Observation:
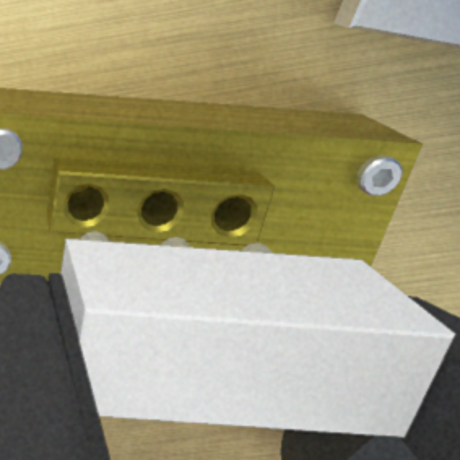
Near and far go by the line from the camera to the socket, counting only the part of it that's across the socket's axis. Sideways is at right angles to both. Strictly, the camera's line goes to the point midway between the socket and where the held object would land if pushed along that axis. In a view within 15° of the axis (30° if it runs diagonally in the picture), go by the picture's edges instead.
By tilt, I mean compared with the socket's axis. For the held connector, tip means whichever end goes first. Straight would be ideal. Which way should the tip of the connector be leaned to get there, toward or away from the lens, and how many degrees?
Toward the lens, 2°
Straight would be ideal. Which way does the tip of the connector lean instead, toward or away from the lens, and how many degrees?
Away from the lens, 2°
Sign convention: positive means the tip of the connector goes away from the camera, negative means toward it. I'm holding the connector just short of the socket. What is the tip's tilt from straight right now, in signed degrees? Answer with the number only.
2
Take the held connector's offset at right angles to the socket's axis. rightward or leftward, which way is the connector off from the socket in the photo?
leftward
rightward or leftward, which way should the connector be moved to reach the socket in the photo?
rightward
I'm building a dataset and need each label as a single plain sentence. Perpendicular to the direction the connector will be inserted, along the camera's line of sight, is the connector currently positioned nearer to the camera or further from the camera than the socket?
It is positioned further from the camera.
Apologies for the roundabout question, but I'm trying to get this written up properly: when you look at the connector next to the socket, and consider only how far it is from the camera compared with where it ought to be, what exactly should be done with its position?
Move it closer to the camera
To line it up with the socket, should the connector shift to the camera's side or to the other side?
the camera's side
